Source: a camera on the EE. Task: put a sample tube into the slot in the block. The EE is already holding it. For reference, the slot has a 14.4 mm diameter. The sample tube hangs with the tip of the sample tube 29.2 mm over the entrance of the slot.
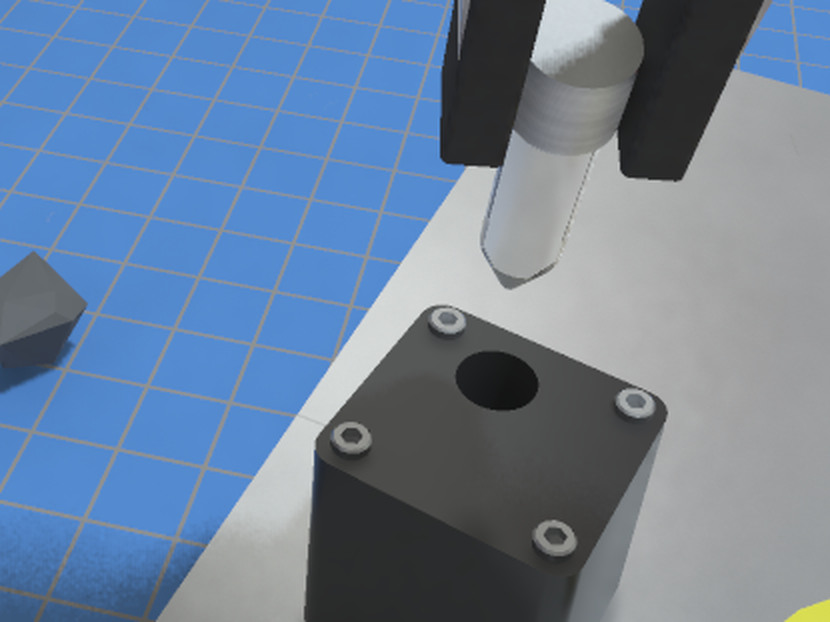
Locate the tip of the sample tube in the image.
(509, 280)
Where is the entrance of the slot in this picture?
(496, 380)
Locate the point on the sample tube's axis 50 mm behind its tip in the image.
(572, 74)
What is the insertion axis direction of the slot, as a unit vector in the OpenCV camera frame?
[-0.06, 0.80, 0.59]
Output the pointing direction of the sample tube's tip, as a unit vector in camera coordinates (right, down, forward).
[-0.07, 0.58, 0.81]
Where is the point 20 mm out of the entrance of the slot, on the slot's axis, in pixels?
(512, 292)
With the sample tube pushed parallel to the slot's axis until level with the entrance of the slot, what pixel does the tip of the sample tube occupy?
(486, 412)
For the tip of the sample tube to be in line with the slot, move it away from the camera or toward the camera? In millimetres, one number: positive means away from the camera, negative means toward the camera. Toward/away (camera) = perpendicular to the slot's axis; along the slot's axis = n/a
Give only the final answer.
+8.0
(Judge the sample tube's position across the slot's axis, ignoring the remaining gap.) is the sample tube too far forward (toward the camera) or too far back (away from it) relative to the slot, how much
too far forward, 8.0 mm
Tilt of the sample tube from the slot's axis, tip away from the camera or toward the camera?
Away
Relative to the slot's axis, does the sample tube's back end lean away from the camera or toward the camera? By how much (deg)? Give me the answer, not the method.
Toward, 18°
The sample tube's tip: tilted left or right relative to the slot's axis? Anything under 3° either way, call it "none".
Left
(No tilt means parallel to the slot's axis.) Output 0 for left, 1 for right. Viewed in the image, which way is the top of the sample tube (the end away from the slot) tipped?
1
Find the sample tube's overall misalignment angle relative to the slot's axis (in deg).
18°
